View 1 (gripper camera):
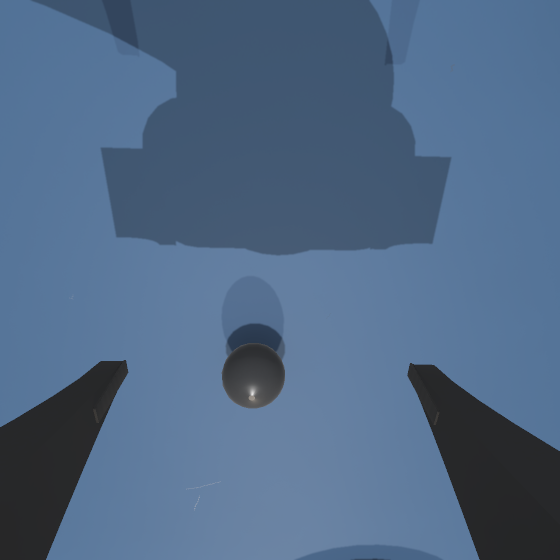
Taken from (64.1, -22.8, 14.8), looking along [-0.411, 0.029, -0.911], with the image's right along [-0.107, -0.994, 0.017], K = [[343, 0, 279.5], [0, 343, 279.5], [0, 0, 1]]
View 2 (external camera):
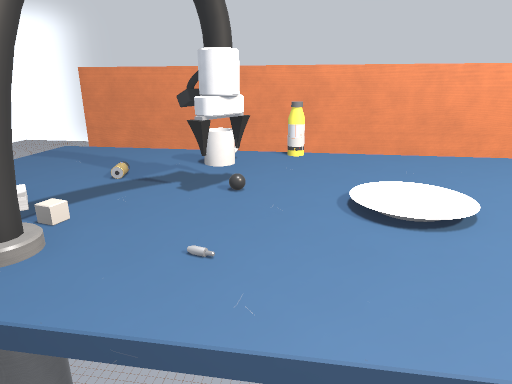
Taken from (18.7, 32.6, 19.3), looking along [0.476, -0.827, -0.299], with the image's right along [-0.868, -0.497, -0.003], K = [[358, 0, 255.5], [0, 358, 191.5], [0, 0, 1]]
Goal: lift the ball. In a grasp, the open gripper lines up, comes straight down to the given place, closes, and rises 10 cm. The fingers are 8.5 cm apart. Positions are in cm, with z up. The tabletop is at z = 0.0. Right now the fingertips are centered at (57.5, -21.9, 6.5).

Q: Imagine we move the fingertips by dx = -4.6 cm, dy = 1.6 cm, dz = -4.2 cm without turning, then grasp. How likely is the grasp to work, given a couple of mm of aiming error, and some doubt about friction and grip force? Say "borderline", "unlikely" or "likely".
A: borderline
